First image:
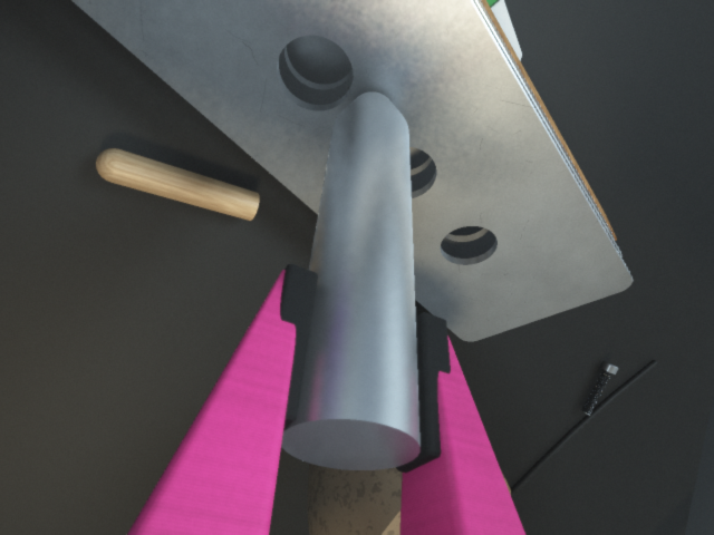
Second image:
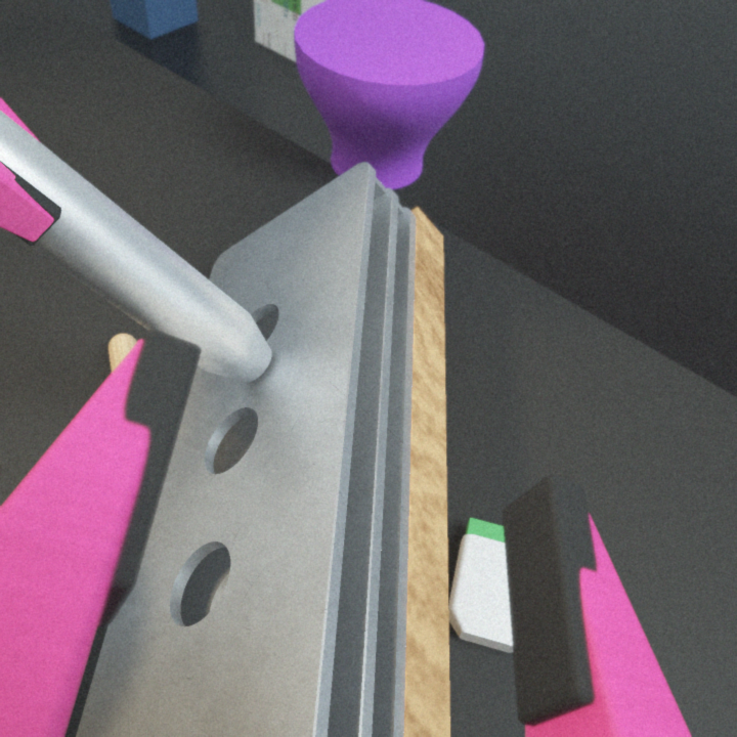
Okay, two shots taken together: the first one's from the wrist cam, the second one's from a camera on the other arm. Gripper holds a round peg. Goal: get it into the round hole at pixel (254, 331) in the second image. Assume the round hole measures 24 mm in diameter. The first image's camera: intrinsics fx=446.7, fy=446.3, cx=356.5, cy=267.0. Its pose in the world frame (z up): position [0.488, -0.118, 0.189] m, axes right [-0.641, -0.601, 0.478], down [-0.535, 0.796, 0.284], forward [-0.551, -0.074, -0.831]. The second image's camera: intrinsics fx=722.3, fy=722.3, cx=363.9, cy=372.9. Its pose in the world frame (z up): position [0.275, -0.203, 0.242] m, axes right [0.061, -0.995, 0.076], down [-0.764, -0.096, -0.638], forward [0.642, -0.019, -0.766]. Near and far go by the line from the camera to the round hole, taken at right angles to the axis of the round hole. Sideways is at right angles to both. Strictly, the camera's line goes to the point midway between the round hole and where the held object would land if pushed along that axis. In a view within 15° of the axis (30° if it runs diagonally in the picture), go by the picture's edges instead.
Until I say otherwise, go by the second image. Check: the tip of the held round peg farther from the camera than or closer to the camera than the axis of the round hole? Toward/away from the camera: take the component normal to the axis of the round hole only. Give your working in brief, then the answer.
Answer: The second image: tip at (256, 364), round hole at (254, 331)
The first image: tip at (372, 112), round hole at (315, 75)
Let g be the gap along the axis, d the offset away from the second image's camera, and s the offset downward in the second image
s ≈ 8.7 mm
In the second image it looks -7.6 mm out along the axis: 0.9 g + 0.44 d - 0.01 s = -7.6
In the first image it looks 20.7 mm across the axis (right is positive): -0.98 d + 0.18 s = 20.7
Solving: g = 1.2 mm, d = -19.5 mm
So: closer
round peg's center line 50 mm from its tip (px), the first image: (365, 214)
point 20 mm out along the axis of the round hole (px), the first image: (306, 108)
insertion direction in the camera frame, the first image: [0.06, -0.75, 0.66]
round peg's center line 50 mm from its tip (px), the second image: (137, 273)
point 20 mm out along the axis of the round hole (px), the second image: (213, 298)
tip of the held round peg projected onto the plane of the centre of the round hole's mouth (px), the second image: (259, 366)
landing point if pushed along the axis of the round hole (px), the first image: (372, 110)
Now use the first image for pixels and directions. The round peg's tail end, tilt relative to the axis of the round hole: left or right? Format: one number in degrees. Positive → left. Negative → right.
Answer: 0
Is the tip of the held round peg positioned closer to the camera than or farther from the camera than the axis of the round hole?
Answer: farther
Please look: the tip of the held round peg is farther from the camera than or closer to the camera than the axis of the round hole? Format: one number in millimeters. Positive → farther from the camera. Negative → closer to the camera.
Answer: 7.9
